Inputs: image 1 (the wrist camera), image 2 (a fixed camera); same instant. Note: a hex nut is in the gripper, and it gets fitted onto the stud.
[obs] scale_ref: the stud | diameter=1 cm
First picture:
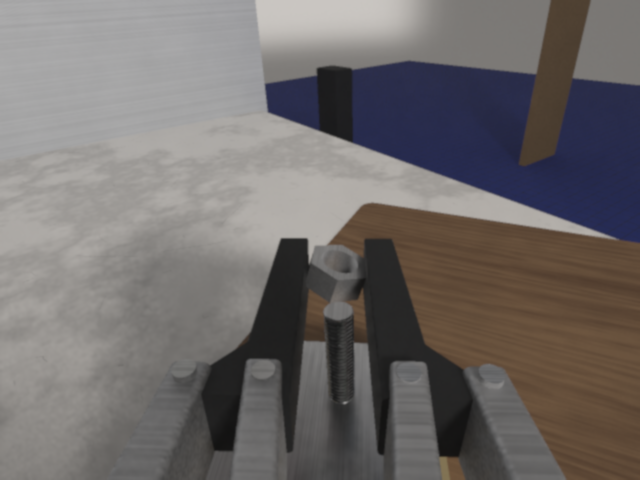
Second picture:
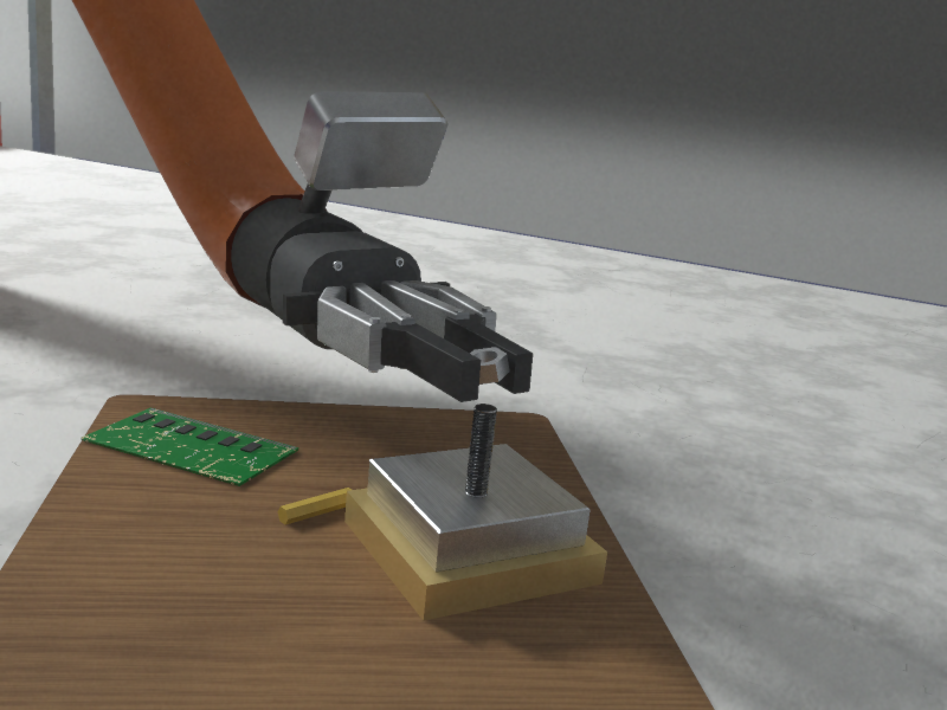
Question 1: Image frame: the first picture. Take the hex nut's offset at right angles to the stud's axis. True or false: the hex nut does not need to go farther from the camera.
False

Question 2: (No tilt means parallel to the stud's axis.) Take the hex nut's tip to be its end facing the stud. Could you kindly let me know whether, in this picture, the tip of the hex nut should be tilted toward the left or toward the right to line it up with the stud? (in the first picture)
The tip should be tilted toward the right.

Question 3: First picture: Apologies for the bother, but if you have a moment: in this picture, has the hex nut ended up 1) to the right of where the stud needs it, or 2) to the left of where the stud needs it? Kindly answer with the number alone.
2

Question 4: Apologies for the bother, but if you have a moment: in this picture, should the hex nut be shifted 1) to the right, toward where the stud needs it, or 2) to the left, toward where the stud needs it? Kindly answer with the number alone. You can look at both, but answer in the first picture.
1

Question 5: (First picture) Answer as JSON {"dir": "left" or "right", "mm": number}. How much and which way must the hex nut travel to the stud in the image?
{"dir": "right", "mm": 2}
